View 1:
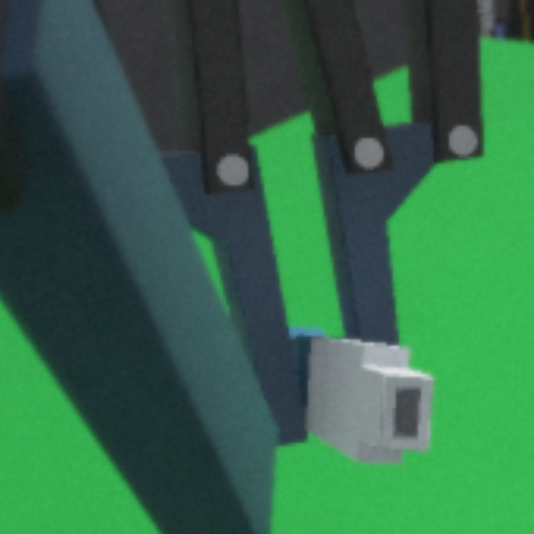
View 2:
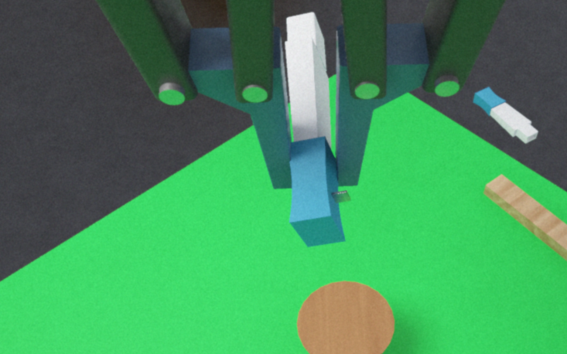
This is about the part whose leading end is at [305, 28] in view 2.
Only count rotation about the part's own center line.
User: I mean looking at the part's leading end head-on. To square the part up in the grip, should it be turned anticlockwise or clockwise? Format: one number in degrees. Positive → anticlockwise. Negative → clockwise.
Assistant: 14

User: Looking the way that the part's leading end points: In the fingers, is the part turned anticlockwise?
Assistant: Yes

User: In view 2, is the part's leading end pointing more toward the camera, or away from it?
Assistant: Away

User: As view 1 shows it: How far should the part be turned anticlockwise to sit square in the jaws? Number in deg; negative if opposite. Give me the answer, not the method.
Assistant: 14
